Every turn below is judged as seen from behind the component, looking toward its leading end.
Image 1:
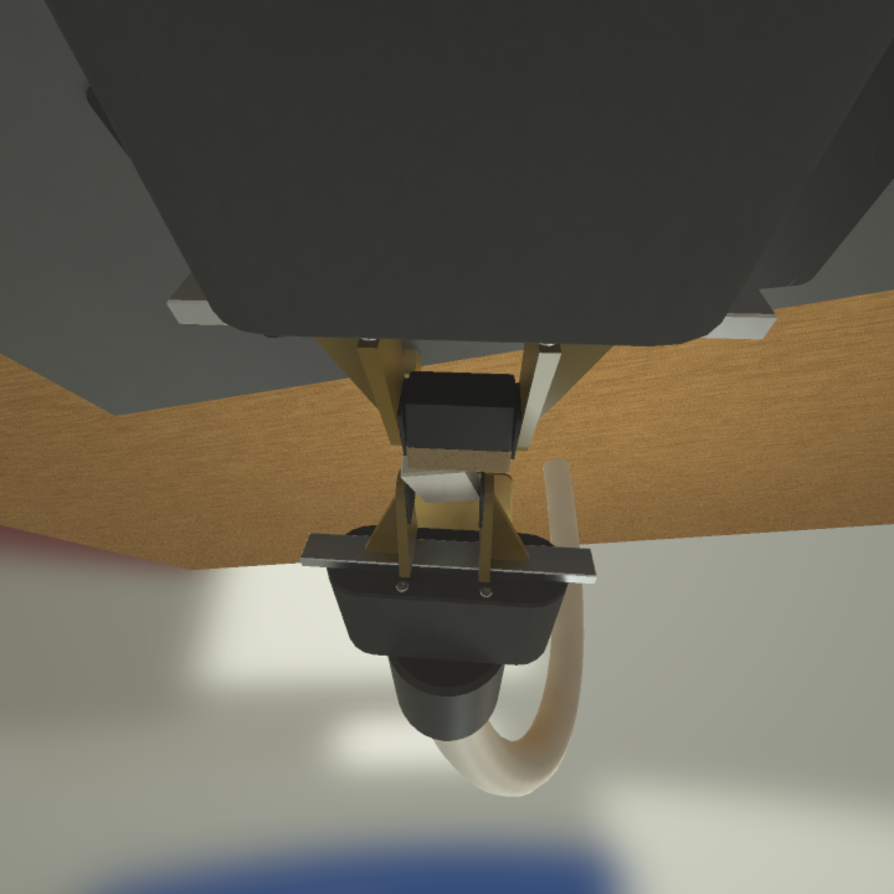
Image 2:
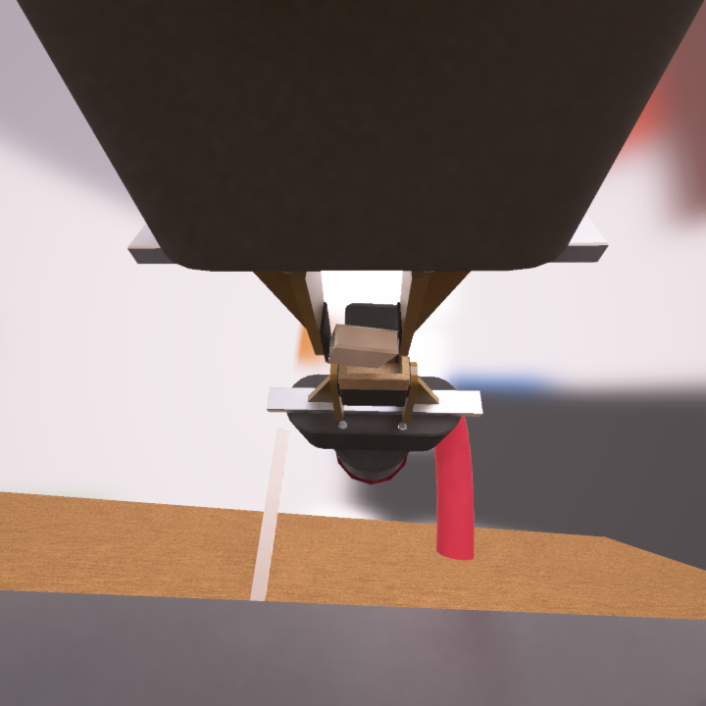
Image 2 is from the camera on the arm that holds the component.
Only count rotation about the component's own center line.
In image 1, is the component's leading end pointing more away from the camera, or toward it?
Toward

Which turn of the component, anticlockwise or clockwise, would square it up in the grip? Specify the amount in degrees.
Anticlockwise, 3°
